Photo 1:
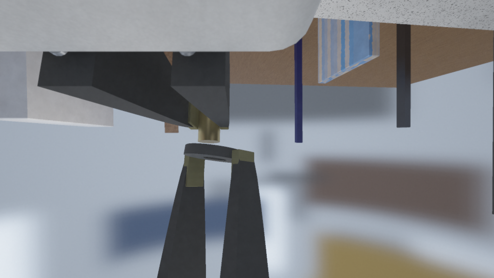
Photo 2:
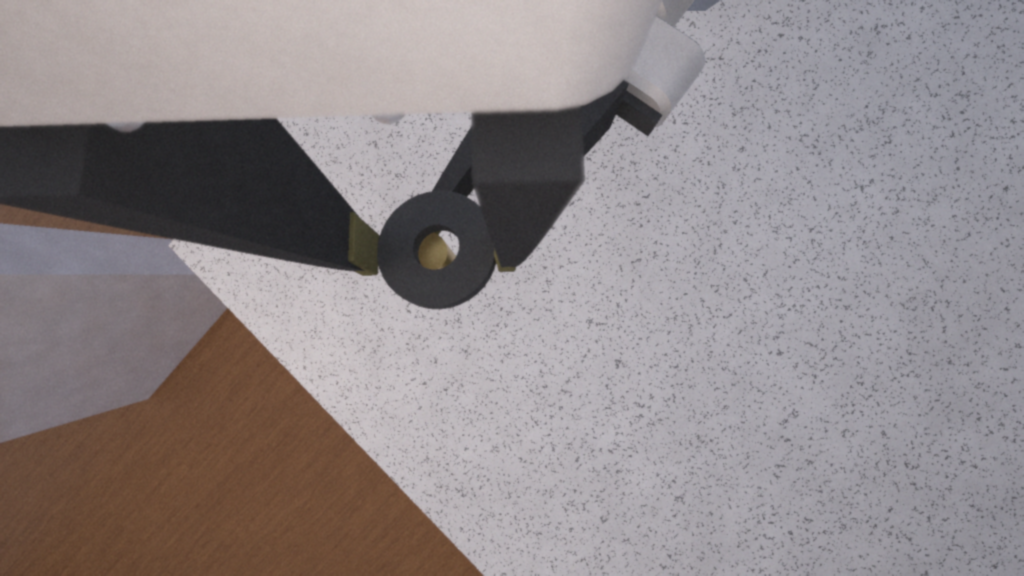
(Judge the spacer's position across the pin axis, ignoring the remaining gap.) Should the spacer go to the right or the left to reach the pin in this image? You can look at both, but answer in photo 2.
The left

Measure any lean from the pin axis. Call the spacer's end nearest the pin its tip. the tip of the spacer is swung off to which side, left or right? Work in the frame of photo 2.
right

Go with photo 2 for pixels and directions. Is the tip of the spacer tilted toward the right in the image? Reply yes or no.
yes

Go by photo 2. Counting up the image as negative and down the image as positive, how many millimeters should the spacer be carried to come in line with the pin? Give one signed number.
-1.7 mm

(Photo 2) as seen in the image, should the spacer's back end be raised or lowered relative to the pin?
it should be lowered.

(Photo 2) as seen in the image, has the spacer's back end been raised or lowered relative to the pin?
it's been raised.
